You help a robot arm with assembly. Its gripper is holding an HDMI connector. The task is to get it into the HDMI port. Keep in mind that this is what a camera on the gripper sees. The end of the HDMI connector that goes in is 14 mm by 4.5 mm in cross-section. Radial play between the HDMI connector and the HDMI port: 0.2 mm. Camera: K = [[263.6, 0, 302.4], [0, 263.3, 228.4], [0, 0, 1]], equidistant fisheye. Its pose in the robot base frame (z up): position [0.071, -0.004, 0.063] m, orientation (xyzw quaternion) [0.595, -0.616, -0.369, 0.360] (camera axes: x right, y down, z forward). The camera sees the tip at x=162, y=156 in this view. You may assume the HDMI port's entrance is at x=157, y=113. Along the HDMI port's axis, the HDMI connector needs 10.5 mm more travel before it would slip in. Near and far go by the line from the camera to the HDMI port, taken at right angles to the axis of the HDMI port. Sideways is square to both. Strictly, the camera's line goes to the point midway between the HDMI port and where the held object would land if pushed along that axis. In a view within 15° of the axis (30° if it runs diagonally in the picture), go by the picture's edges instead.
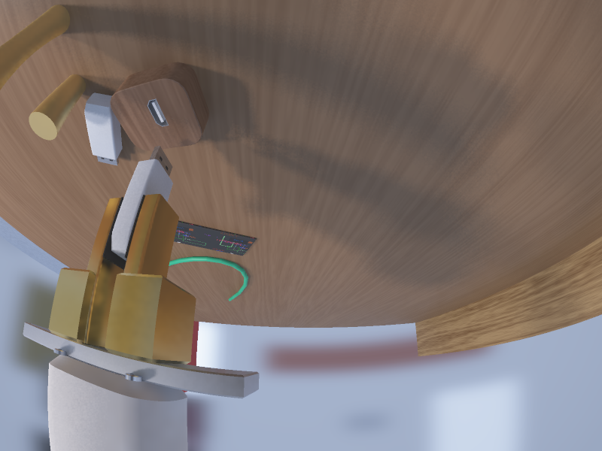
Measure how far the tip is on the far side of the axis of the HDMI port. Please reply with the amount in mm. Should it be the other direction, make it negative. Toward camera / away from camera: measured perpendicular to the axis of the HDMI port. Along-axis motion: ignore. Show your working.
Tip at x=162, y=156, HDMI port at x=157, y=113
Gap along the axis ≈ 10.5 mm
Pushed straight in, it lands at x=169, y=140
Its miss has a component of 19.1 px away from the camera
Scale that way ≈ 1.55 px/mm
Offset = 19.1 / 1.55 = 12.3 mm
Final answer: +12.3
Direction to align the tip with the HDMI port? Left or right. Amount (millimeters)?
10.9 mm left
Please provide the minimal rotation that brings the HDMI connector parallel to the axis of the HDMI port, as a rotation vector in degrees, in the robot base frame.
[0, 0, 0]
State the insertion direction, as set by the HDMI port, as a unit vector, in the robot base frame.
[0.00, 0.00, -1.00]
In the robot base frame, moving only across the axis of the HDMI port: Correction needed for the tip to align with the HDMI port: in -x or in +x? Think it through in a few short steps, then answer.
Move right ≈ -10.9 mm, along [-0.70, -0.72, 0.00]
Move away from the camera ≈ -12.3 mm, along [-0.72, 0.70, 0.00]
x: -10.9 × -0.7 + -12.3 × -0.72 = 16.5 mm
Final answer: +x
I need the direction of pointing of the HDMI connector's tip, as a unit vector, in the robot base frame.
[0.00, 0.00, -1.00]
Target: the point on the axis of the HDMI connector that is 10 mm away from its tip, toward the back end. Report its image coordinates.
x=155, y=174
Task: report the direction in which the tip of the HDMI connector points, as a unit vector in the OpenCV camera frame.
[-0.01, -0.88, 0.47]
